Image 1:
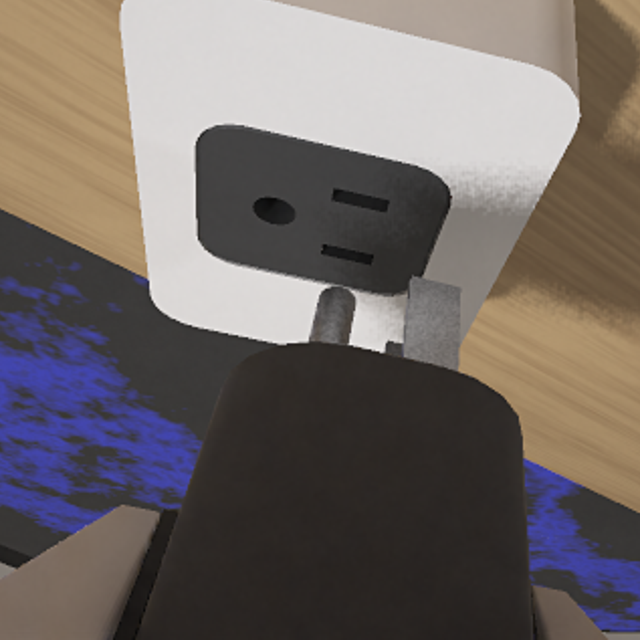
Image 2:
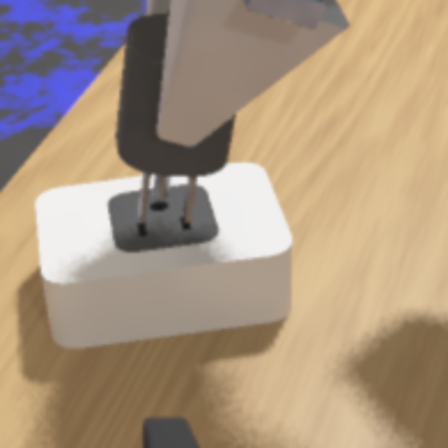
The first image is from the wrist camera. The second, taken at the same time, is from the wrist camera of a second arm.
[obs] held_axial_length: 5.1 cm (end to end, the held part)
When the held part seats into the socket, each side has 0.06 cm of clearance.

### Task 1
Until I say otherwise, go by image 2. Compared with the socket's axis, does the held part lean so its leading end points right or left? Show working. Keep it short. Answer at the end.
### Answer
Leading end at (162, 206)
10 mm back along its center line: (166, 176)
If it were straight, that would be at (159, 176)
The difference has a component of 6.9 px right
At about 3.6 px/mm, that's 6.9 / 3.6 = 1.9 mm
Its rear end leans asin(1.9 / 10) = 11° that way, so its leading end points left
Final answer: left
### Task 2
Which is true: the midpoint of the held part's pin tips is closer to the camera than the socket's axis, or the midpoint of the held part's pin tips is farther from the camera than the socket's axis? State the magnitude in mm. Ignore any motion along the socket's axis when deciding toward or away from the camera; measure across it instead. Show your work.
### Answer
Image 2: leading end at (162, 206), socket at (161, 216)
Image 1: leading end at (382, 307), socket at (316, 220)
Let g be the gap along the axis, d the offset away from image 2's camera, and s the offset to the right in image 2
s ≈ 0.4 mm
In image 2 it looks 2.9 mm out along the axis: 0.83 g + 0.55 d = 2.9
In image 1 it looks 11.0 mm across the axis (right is positive): -1.0 d + 0.04 s = 11.0
Solving: g = 10.8 mm, d = -11.0 mm
Final answer: closer, 11.0 mm
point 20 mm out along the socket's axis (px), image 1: (281, 353)
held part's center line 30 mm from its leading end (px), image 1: (349, 545)
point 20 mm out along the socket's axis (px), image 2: (156, 158)
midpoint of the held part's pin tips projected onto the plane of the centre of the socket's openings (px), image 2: (164, 237)
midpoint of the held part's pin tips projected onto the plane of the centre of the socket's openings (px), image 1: (394, 240)
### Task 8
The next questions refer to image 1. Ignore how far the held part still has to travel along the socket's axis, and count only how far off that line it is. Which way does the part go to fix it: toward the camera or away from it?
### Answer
Toward the camera, 0.7 mm.
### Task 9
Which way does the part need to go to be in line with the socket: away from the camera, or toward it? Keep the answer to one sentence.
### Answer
It needs to go toward the camera.
